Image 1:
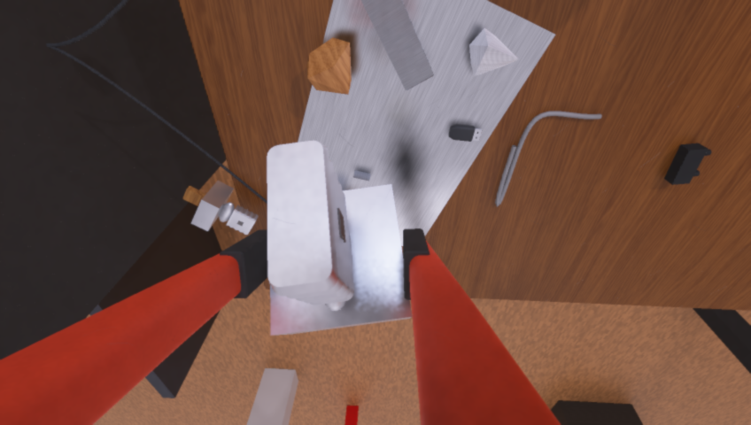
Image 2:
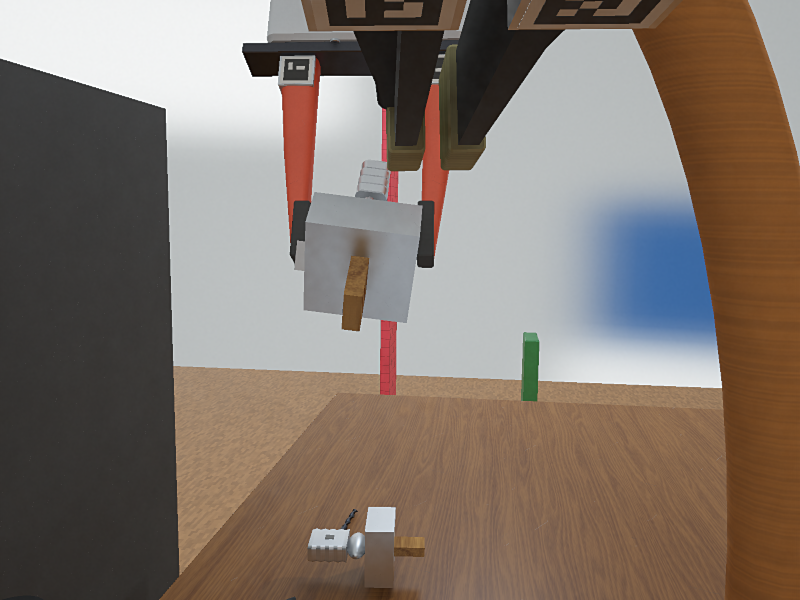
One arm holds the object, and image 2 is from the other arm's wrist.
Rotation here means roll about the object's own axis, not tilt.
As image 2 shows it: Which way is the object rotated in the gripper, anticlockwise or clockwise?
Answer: clockwise

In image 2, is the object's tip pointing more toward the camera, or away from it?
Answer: toward
